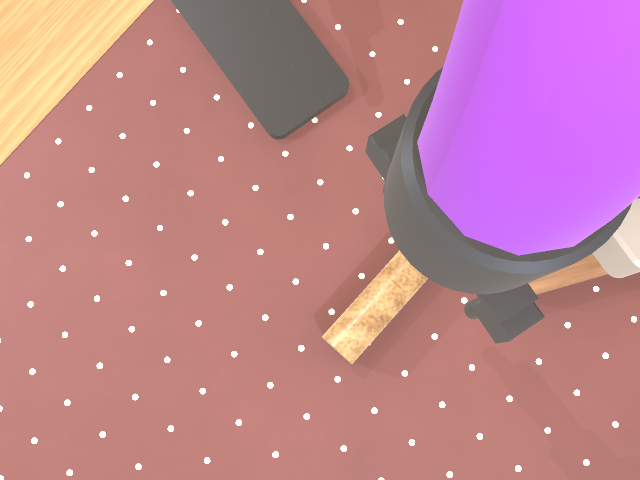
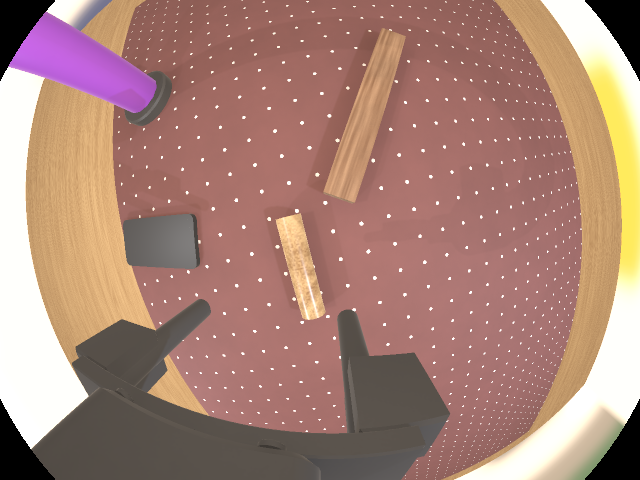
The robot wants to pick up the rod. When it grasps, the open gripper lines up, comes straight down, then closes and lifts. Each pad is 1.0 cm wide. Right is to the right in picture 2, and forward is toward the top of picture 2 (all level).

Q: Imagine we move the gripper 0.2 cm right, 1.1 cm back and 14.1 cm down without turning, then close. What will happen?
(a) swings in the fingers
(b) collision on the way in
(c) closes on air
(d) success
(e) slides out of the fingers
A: d

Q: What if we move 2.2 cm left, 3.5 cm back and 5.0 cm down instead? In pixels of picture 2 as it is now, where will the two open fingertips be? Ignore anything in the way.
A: (222, 321) and (302, 328)

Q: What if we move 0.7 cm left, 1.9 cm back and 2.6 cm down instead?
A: (223, 318) and (322, 326)

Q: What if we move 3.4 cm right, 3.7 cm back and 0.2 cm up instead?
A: (280, 375) and (397, 375)

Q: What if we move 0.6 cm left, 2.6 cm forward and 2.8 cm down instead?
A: (219, 249) and (324, 253)

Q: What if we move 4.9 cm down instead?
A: (243, 280) and (333, 285)

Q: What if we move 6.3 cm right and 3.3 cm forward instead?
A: (338, 245) and (464, 248)

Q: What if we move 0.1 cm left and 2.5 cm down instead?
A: (228, 292) and (333, 298)

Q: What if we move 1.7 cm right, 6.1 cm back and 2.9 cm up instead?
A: (244, 434) and (369, 441)
